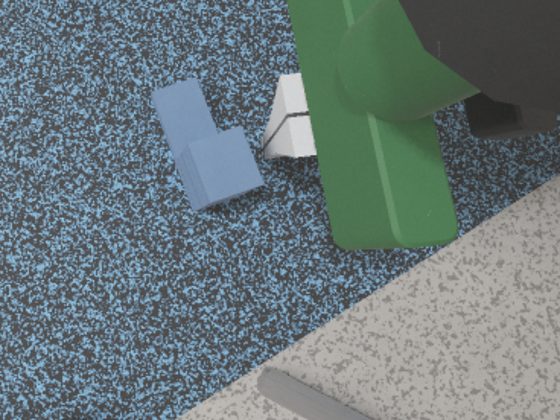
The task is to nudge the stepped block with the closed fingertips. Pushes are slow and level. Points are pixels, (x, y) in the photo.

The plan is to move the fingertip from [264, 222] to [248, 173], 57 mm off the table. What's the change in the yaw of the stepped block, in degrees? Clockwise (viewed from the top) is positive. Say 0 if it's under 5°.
-8
